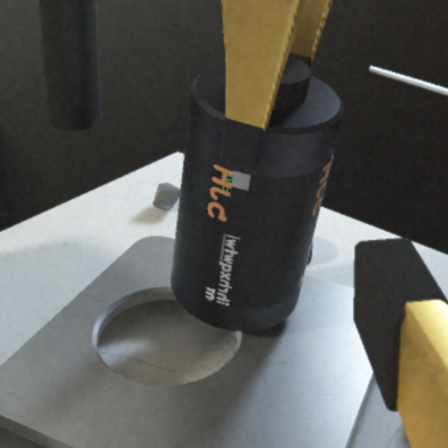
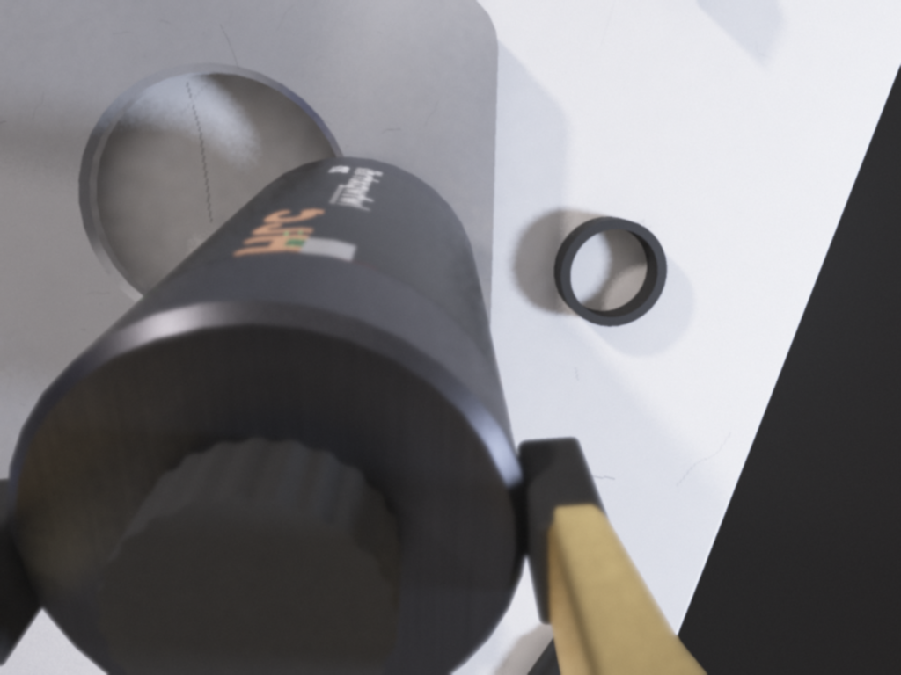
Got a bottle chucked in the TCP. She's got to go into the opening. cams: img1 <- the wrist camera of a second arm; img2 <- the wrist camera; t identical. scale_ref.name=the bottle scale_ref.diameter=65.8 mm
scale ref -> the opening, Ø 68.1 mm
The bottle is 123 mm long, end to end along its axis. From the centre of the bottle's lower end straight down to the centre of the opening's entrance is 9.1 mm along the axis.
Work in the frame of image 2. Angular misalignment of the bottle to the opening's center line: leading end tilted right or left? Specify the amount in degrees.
4° right
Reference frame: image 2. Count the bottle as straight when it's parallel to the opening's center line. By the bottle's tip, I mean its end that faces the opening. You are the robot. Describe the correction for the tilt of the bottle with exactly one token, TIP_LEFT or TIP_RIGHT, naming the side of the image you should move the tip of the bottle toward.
TIP_LEFT
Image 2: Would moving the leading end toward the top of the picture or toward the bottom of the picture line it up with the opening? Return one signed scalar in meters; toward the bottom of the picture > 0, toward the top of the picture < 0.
-0.0198
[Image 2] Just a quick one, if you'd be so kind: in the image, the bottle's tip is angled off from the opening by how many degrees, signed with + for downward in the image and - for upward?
-8°
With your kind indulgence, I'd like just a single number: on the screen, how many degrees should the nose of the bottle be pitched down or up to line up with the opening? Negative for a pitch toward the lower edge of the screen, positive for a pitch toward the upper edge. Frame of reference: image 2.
-8°
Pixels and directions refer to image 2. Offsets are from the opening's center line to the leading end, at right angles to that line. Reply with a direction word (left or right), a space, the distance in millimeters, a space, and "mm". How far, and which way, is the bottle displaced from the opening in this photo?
right 35.7 mm
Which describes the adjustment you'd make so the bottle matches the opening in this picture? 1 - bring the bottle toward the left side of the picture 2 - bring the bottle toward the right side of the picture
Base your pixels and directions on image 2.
1
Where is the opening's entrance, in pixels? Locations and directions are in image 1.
x=167, y=330
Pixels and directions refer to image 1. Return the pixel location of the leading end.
x=234, y=286
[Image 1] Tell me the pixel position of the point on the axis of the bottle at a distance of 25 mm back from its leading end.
x=240, y=248
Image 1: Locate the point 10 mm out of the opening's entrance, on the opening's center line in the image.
x=167, y=314
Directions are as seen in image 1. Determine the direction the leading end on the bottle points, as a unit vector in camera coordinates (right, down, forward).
[-0.11, 0.86, 0.51]
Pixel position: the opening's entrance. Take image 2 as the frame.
x=219, y=204
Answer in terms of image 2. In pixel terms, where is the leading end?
x=353, y=280
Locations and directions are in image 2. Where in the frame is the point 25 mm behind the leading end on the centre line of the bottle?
x=343, y=312
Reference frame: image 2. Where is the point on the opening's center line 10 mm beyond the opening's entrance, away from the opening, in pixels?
x=210, y=207
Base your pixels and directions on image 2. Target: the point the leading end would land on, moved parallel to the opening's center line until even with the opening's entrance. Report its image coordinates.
x=355, y=274
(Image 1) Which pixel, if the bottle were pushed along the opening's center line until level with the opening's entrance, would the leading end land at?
x=233, y=300
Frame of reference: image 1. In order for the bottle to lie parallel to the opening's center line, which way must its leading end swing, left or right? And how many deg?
6° right
